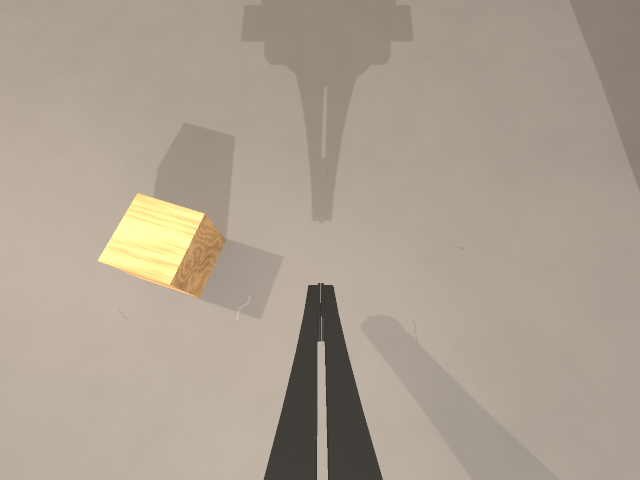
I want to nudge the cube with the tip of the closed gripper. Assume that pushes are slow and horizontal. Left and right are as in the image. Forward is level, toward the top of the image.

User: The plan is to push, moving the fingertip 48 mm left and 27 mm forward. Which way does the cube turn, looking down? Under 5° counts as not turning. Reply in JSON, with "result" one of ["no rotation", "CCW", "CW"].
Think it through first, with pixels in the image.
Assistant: The push goes from [320, 292] to [197, 224].
In the image, it goes mostly left.
The center of mass is at [170, 248]. Projected to the push's height, it's at [159, 241].
The push's line passes above the center of mass.
Pushing left, above the center of mass, turns it counterclockwise.
Answer: {"result": "CCW"}

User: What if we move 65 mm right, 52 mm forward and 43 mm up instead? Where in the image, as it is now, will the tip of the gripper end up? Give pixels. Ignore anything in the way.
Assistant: [542, 88]

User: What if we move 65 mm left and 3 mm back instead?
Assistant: [141, 299]
